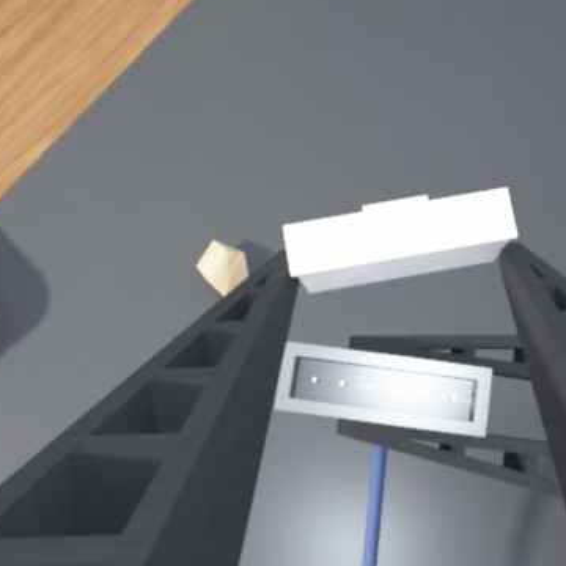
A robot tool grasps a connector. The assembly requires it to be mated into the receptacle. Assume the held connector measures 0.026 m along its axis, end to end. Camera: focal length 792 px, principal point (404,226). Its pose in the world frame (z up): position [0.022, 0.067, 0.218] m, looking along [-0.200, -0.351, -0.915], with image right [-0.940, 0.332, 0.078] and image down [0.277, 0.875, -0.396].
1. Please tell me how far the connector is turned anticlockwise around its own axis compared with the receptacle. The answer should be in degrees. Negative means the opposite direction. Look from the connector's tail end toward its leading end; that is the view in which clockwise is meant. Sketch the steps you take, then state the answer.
Across its leading end, its midline runs from (306,273) to (489,241)
Matched to the receptacle, that would run from (306,245) to (490,269)
So it's rolled about 18° anticlockwise
Final answer: +18

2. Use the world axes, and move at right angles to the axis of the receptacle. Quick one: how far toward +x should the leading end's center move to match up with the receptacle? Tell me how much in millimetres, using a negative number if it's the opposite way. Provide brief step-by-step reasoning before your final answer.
Move to the right ≈ -3.0 mm, along [-0.94, 0.33, 0.06]
Move toward the bottom of the picture ≈ 26.9 mm, along [0.31, 0.93, -0.19]
x: -3.0 × -0.94 + 26.9 × 0.31 = 11.2 mm
Final answer: +11.2

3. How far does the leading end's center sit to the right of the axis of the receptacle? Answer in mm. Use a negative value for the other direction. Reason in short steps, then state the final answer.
Leading end at (398,257), receptacle at (384,388)
Gap along the axis ≈ 7.7 mm
Pushed straight in, it lands at (398,263)
Its miss has a component of 13.8 px to the right
Scale that way ≈ 4.63 px/mm
Offset = 13.8 / 4.63 = 3.0 mm
Final answer: +3.0

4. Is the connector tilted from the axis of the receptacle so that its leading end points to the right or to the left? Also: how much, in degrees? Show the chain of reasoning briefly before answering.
Leading end at (398,257)
20 mm back along its center line: (400,238)
If it were straight, that would be at (400,238)
The difference has a component of 0.0 px to the right
At about 5.39 px/mm, that's 0.0 / 5.39 = 0.0 mm
Its tail end leans asin(0.0 / 20) = 0° that way
Final answer: 0°

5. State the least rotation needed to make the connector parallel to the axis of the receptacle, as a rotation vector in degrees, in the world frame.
[0, 0, 0]

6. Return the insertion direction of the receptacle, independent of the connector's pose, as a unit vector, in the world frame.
[-0.12, -0.16, -0.98]

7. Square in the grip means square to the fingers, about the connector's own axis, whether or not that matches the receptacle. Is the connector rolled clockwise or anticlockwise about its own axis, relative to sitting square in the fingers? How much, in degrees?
Anticlockwise, 8°

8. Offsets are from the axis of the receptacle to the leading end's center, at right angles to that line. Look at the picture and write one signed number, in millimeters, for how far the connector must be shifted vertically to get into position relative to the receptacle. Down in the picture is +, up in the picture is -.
+26.9 mm

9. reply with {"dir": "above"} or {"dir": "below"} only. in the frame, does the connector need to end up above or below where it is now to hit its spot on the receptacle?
{"dir": "below"}
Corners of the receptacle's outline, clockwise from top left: (295,355), (478,379), (473,422), (288,397)
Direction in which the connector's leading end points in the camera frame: [-0.02, 0.22, 0.98]
